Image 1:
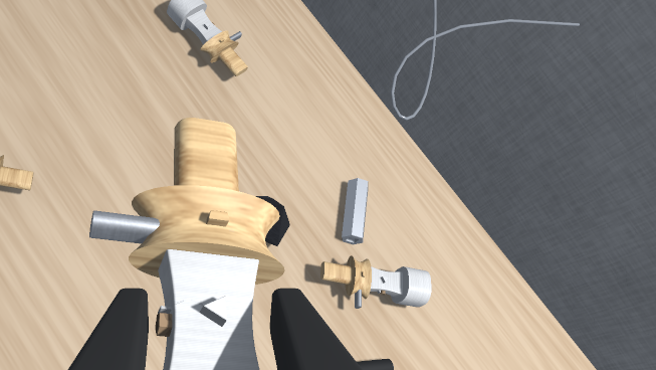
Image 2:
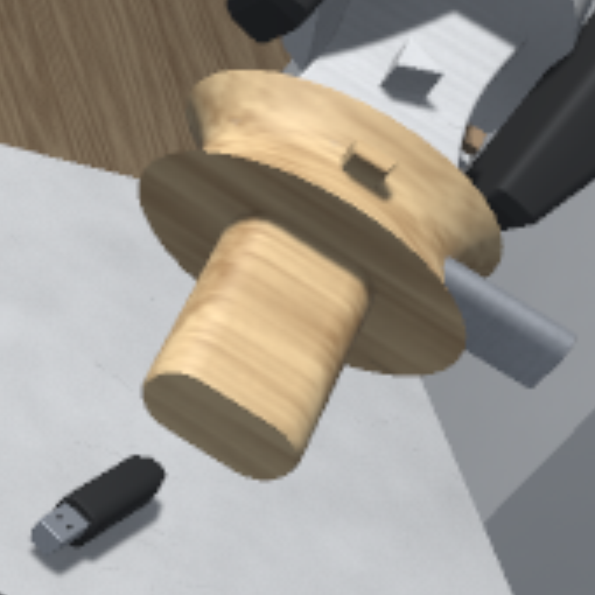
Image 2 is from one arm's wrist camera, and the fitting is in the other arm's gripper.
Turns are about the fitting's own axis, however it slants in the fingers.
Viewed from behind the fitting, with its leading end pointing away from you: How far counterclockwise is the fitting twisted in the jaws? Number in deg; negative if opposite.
-13
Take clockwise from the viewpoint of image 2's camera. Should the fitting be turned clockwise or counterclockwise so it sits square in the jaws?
Clockwise
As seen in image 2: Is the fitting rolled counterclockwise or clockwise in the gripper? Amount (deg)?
13 degrees counterclockwise
